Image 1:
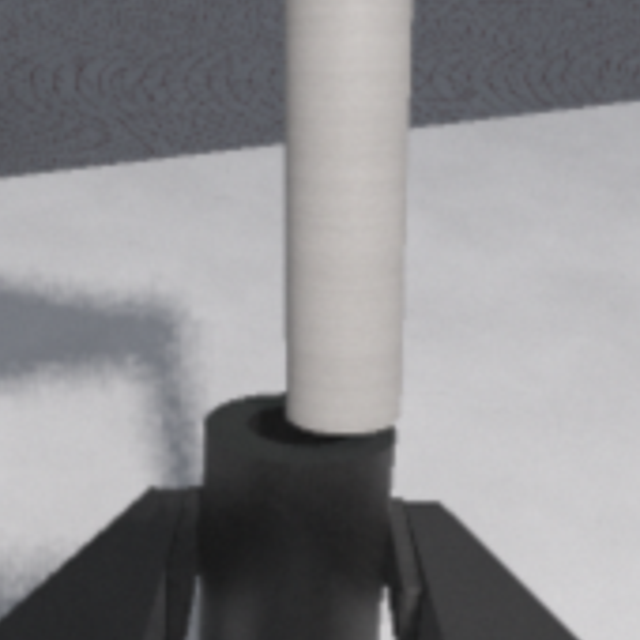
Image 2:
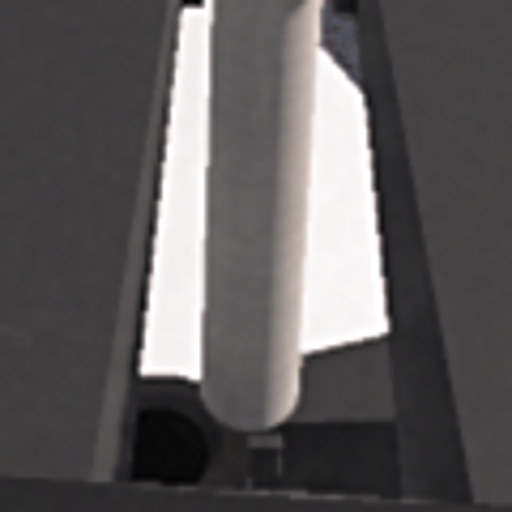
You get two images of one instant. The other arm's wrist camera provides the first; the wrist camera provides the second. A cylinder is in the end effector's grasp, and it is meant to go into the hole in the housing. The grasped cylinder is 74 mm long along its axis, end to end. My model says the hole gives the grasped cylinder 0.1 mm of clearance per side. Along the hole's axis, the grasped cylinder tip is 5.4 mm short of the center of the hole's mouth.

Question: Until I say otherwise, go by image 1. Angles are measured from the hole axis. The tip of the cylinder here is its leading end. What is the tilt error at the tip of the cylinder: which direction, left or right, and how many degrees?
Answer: Right, 3°
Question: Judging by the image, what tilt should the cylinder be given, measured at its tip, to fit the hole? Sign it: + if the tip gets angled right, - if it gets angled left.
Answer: -3°
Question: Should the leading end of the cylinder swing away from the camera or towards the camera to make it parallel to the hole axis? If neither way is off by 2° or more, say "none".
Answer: none
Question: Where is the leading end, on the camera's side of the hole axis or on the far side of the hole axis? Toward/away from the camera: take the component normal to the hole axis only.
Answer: camera's side
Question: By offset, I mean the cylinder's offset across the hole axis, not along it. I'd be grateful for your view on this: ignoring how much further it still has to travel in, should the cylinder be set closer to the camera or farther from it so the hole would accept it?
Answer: farther
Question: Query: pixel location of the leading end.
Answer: (343, 411)
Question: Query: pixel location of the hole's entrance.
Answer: (300, 425)
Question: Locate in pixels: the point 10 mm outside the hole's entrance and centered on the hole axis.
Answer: (305, 334)
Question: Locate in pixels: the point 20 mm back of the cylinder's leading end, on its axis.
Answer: (345, 203)
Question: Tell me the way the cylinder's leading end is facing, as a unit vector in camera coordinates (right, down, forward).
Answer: [0.01, 0.97, 0.25]
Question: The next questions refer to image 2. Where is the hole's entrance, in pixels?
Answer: (157, 453)
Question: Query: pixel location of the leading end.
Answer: (248, 383)
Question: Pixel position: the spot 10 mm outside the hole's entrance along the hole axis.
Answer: (159, 376)
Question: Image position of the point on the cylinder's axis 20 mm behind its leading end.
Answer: (255, 235)
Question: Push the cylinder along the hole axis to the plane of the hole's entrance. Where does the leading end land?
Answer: (247, 424)
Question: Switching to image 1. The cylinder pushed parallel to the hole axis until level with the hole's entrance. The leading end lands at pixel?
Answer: (339, 464)
